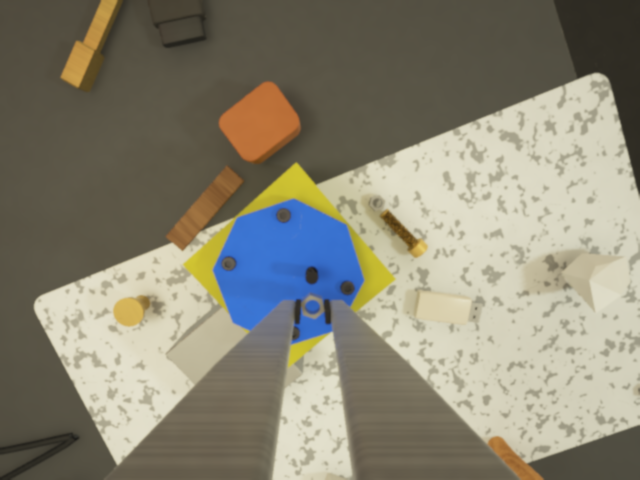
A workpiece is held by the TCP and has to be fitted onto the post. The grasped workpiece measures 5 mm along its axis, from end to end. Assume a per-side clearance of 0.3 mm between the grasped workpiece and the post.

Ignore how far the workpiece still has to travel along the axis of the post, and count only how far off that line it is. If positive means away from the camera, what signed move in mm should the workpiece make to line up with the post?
-11.7 mm

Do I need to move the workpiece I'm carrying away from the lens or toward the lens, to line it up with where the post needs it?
I need to move it toward the lens.

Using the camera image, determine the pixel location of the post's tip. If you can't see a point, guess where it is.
(311, 278)

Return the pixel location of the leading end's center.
(312, 303)

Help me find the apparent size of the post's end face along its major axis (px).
13

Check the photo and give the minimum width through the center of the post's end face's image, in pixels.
13

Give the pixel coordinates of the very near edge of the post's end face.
(311, 271)

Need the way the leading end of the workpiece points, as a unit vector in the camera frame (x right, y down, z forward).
[0.00, -0.16, 0.99]

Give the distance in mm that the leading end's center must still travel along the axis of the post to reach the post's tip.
Unclear when looking along the axis: about 0 to 6 mm. A look from the side would help.

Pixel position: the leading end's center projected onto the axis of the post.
(311, 278)

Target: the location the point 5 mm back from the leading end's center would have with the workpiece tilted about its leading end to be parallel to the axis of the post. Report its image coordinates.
(312, 307)

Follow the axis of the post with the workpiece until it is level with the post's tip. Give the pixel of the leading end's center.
(312, 303)

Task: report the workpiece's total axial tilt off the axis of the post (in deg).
0
